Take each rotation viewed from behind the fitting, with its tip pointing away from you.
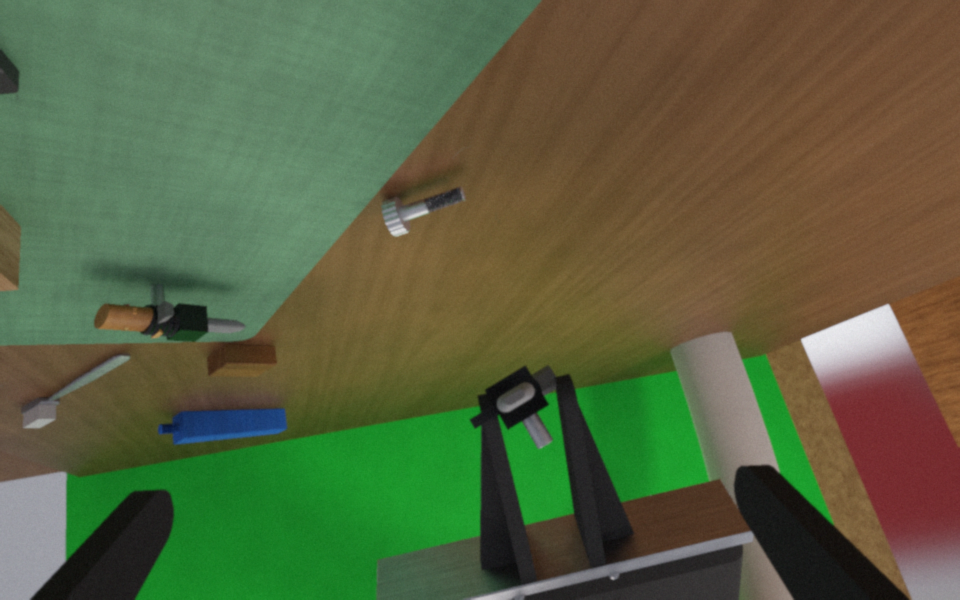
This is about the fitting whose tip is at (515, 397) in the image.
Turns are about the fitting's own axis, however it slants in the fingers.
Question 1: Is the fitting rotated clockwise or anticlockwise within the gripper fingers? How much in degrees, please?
clockwise, 17°

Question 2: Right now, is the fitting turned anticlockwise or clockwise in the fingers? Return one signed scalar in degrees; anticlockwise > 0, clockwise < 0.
-17
